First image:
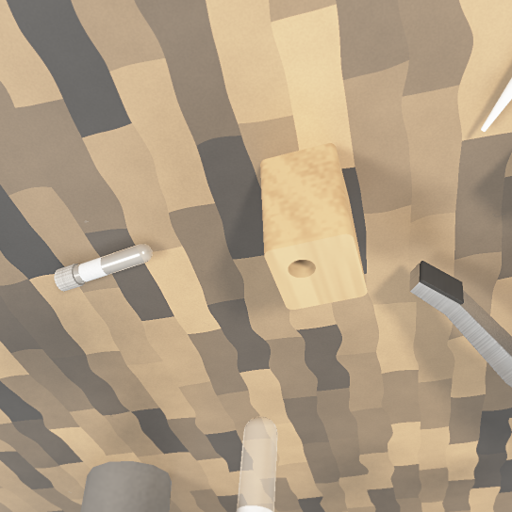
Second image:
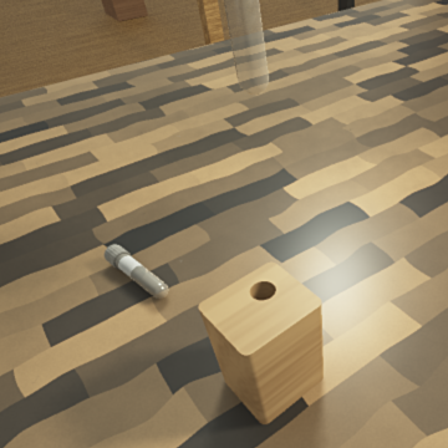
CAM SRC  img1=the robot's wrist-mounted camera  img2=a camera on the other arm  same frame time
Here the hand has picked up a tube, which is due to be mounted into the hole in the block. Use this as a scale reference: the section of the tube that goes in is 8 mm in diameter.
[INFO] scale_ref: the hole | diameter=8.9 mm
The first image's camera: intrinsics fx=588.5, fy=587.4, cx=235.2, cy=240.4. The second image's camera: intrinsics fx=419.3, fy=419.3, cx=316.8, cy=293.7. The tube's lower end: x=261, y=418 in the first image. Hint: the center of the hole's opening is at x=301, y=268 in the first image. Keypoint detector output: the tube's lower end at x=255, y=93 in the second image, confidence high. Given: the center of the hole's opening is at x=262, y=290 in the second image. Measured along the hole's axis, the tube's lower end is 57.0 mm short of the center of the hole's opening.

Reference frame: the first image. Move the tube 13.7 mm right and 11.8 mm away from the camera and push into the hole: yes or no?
No. Tilt the tube's back end 5° right, pivoting on its tip. Then make that move, and guide it straight in.
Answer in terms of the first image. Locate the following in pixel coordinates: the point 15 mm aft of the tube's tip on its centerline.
x=257, y=480
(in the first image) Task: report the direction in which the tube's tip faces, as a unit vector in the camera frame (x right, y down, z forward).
[0.09, -0.71, 0.69]
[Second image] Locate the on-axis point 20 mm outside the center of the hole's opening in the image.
x=254, y=245
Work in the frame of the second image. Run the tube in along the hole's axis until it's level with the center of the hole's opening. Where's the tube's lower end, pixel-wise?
x=276, y=254
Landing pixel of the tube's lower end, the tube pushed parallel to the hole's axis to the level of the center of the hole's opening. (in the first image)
x=256, y=246
